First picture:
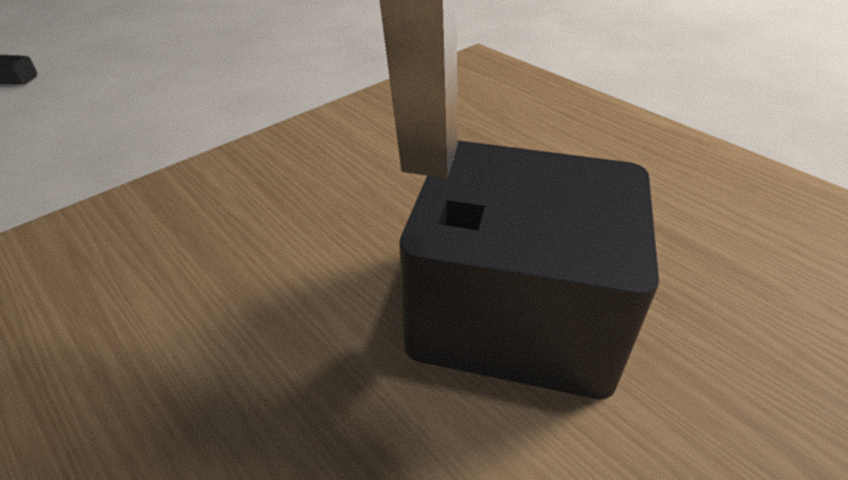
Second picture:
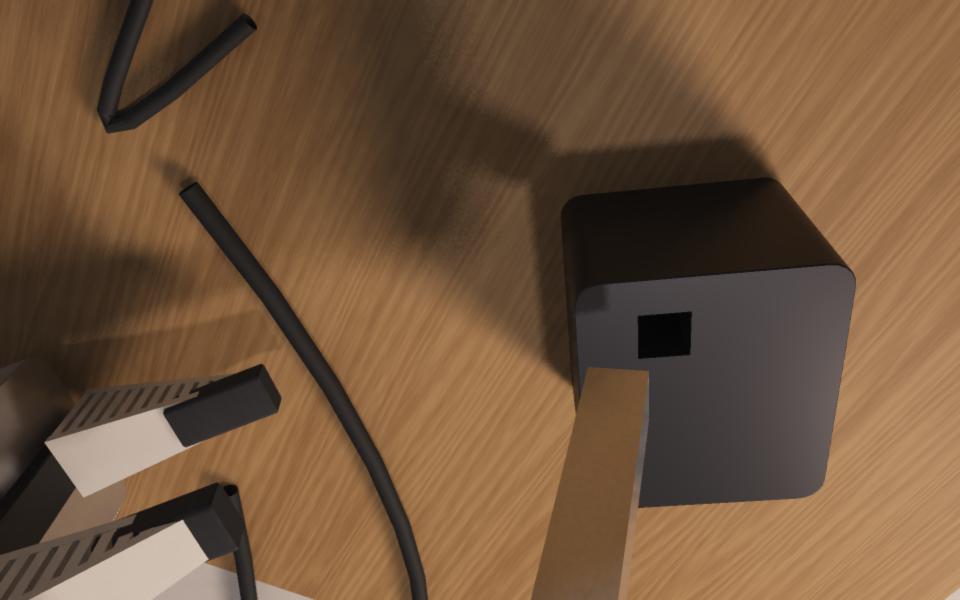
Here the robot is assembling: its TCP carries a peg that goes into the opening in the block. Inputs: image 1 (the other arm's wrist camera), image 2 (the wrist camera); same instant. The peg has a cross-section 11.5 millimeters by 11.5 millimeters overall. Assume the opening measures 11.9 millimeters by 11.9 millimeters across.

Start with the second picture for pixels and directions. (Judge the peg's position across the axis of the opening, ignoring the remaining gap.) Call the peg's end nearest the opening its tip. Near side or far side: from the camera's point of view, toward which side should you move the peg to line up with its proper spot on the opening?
Far side
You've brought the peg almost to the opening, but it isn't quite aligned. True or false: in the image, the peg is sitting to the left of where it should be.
True
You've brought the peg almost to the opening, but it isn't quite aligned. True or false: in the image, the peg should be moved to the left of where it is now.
False
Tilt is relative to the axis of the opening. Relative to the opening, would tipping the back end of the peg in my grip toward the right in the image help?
Yes
